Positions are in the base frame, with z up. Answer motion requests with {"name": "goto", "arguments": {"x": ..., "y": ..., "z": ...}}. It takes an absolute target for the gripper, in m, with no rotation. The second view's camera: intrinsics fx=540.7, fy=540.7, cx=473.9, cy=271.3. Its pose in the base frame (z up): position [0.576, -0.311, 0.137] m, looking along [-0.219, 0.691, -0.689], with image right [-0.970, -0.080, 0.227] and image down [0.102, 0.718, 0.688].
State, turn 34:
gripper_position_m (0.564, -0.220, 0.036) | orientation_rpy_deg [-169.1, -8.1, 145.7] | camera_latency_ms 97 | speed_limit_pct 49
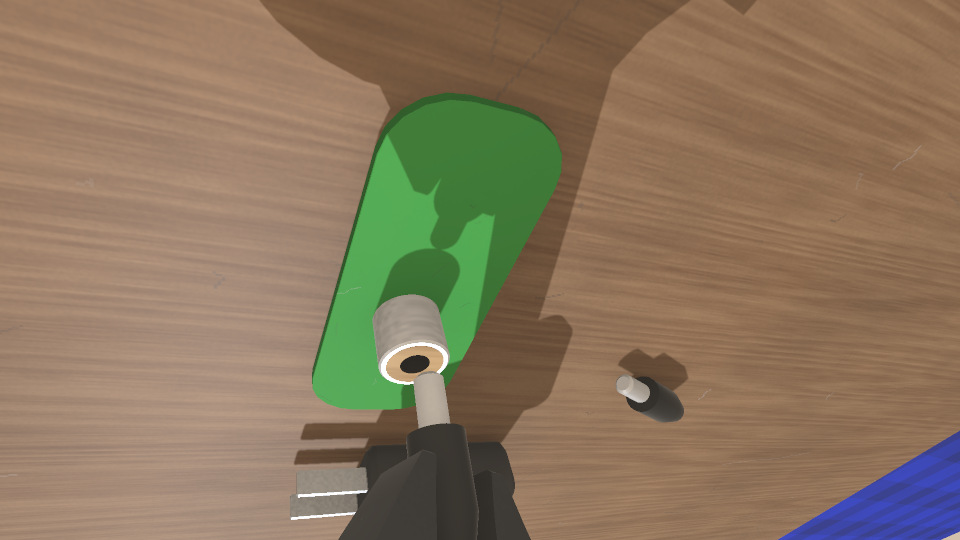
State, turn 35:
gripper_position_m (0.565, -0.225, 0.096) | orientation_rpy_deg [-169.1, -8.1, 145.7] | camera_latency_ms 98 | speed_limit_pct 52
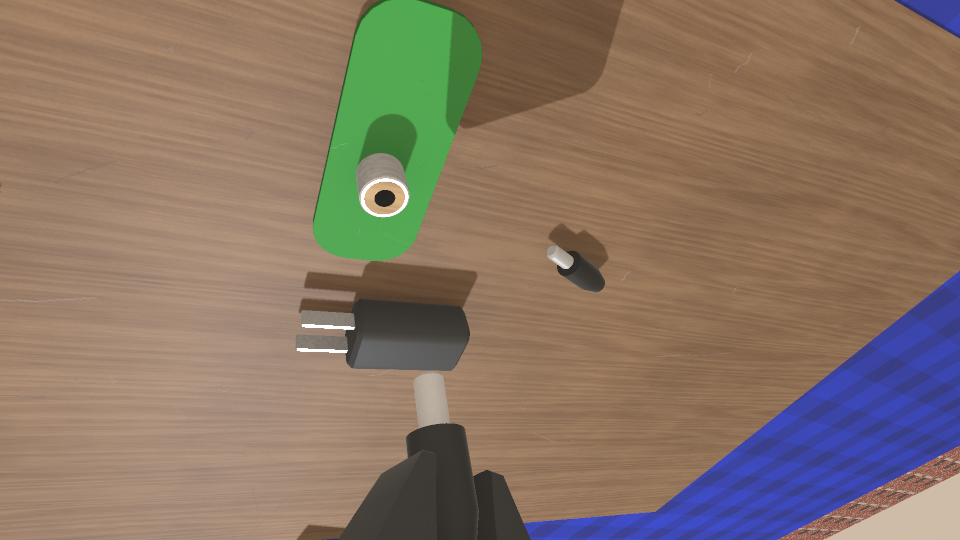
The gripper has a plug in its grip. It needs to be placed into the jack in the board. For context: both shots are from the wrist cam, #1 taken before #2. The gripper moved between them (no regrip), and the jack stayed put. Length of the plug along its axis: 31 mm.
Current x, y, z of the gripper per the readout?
(0.565, -0.225, 0.096)

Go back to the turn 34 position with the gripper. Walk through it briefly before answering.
Now at (0.565, -0.225, 0.096)
Move by (-0.001, 0.005, -0.060)
x: 0.565 - 0.001 = 0.564
y: -0.225 + 0.005 = -0.220
z: 0.096 - 0.060 = 0.036
So: {"name": "goto", "arguments": {"x": 0.564, "y": -0.220, "z": 0.036}}

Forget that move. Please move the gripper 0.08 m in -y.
{"name": "goto", "arguments": {"x": 0.565, "y": -0.305, "z": 0.096}}

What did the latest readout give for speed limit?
52%
